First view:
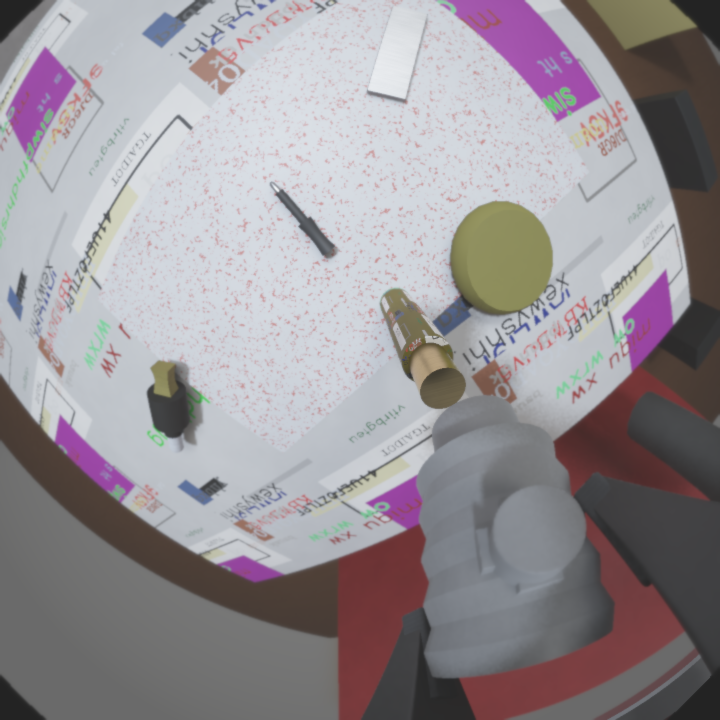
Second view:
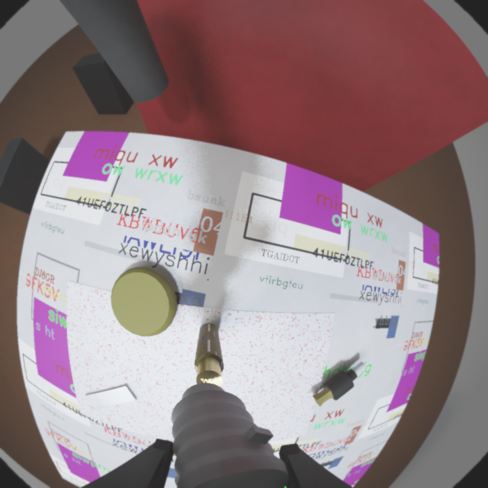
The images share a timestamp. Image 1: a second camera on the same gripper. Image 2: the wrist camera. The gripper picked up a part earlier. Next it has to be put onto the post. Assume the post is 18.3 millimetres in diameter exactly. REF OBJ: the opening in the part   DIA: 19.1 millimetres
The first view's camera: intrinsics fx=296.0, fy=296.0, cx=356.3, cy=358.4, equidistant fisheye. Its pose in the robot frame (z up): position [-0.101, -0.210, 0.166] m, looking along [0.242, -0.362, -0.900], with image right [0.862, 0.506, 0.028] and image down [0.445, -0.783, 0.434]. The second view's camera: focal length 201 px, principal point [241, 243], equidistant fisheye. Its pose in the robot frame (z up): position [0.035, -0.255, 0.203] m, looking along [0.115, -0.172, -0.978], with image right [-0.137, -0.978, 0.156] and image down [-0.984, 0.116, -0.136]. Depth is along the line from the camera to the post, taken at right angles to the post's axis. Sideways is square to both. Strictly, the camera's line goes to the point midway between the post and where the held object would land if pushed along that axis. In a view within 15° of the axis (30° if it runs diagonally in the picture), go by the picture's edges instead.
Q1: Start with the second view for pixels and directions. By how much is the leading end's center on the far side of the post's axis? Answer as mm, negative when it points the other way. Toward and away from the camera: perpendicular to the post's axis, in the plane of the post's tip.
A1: -1
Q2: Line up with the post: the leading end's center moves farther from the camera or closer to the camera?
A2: Farther
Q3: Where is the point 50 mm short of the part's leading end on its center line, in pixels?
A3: [226, 464]
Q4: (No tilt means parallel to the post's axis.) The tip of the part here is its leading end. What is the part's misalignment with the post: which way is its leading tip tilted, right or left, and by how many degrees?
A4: Left, 8.8 degrees
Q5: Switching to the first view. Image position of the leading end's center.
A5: [474, 428]
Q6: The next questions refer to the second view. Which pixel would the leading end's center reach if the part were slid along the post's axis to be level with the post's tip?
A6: [205, 379]
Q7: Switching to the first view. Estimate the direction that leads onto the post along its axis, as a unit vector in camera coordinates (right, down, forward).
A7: [-0.03, -0.43, 0.90]
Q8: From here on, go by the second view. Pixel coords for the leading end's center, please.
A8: [204, 400]
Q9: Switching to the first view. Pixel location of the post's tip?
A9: [443, 389]
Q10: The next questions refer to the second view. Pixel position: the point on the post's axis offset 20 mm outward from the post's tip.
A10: [209, 396]
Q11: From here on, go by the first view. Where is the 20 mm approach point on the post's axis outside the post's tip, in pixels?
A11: [459, 421]
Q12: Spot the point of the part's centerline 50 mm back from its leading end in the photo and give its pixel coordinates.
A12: [514, 591]
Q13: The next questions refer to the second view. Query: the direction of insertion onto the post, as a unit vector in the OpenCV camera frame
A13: [-0.16, 0.14, 0.98]
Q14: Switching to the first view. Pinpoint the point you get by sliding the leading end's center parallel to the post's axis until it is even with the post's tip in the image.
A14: [450, 385]
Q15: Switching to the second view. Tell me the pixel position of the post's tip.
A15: [209, 381]
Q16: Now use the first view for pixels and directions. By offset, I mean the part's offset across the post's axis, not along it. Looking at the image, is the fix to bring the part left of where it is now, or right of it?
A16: The fix is to bring it left.
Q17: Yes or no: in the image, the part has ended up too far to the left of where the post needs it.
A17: No
